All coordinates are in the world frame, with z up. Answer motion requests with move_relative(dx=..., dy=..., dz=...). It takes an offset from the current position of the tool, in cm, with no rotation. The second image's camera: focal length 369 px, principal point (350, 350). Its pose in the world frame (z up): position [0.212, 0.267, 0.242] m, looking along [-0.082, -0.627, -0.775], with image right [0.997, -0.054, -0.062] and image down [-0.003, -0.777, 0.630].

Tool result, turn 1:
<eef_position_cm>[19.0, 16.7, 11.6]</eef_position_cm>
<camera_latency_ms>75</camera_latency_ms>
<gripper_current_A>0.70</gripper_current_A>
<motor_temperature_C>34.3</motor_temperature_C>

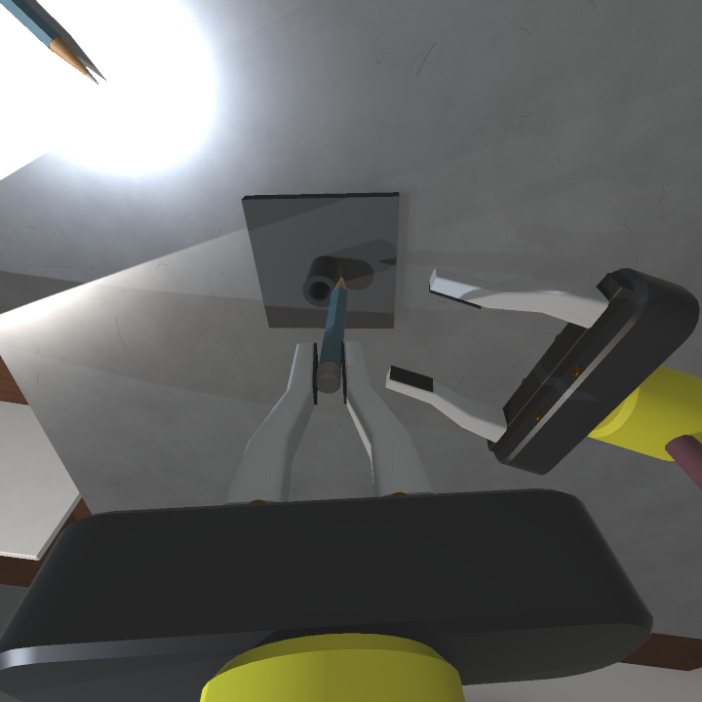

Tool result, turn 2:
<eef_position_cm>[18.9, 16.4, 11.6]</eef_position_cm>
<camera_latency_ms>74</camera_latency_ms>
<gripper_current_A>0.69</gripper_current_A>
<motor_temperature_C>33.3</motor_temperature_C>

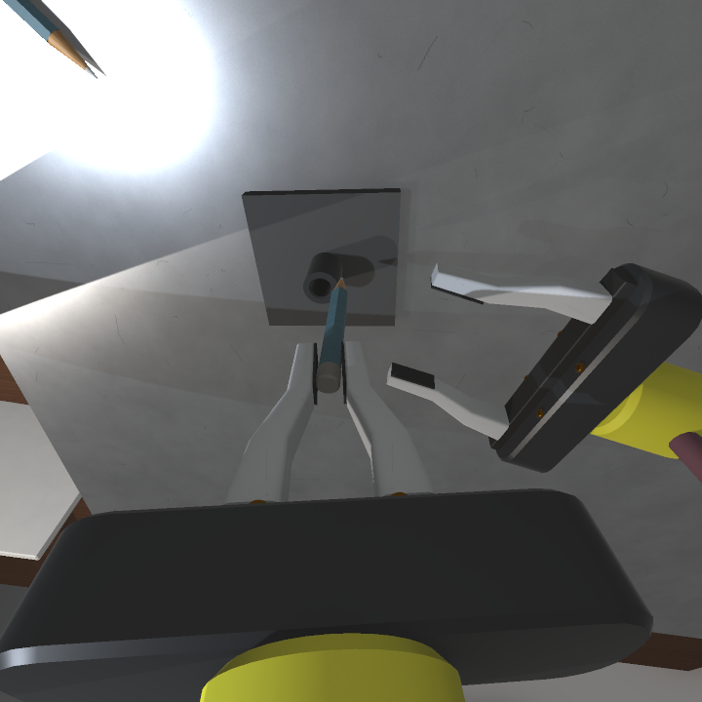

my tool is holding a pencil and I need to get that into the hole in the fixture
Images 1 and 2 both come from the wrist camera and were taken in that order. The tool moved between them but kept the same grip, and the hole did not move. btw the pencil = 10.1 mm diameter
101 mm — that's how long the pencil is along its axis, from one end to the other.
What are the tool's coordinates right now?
[18.9, 16.4, 11.6]
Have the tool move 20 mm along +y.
move_relative(dx=0.0, dy=2.0, dz=0.0)
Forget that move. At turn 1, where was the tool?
[19.0, 16.7, 11.6]
